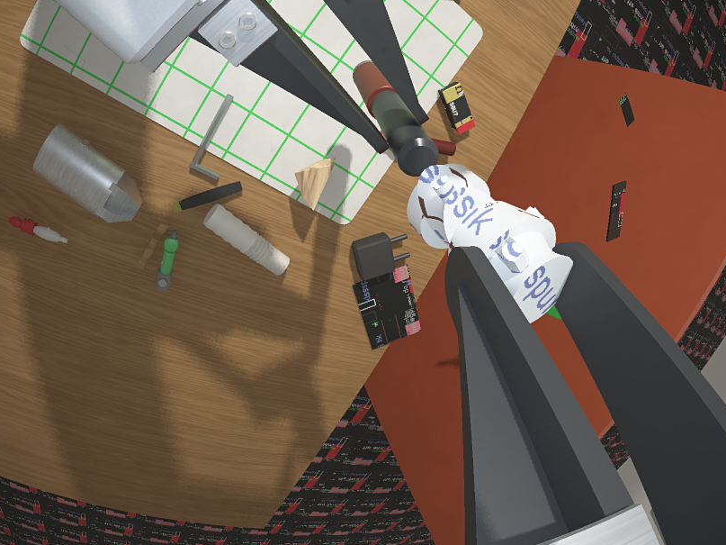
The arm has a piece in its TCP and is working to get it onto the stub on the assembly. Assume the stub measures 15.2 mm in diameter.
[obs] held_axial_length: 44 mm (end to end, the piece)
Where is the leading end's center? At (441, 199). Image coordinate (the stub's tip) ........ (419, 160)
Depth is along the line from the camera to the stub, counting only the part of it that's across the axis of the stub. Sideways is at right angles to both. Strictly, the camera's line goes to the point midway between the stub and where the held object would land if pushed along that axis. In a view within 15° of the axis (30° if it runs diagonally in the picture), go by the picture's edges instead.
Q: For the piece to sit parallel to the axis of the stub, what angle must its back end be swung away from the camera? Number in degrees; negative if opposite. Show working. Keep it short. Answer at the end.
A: If it were straight, the piece would be seen about 37° from end-on
It's seen about 46° from end-on
Its back end leans 46 - 37 = 9° farther from the camera, so its leading end points closer to the camera
Final answer: -9
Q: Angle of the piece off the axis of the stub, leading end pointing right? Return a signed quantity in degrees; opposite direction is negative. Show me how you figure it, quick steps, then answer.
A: Leading end at (441, 199)
30 mm back along its center line: (504, 257)
If it were straight, that would be at (477, 263)
The difference has a component of 27.4 px right
At about 3.99 px/mm, that's 27.4 / 3.99 = 6.9 mm
Its back end leans asin(6.9 / 30) = 13° that way, so its leading end points left
Final answer: -13
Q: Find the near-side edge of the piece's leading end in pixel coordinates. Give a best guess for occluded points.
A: (427, 172)
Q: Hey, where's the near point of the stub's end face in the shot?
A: (412, 148)
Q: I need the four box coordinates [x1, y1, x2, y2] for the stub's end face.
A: [404, 145, 435, 174]
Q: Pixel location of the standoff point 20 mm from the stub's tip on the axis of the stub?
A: (436, 188)
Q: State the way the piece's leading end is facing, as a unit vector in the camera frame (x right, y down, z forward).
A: [-0.42, -0.54, 0.73]
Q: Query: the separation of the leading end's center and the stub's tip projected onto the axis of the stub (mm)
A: 26.0 mm
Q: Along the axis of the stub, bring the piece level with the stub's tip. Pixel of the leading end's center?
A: (419, 161)
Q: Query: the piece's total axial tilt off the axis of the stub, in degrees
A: 16°
